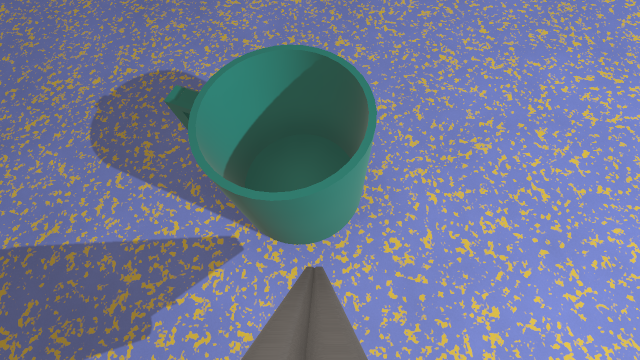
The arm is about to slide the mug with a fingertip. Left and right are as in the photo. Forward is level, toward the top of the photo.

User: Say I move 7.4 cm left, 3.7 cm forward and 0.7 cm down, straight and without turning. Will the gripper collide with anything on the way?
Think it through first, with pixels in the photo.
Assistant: Path of the gripper's tip: [314, 271] to [186, 206]
Height above the table: 4.0 cm to 3.3 cm
Nothing is in the way.
Answer: No
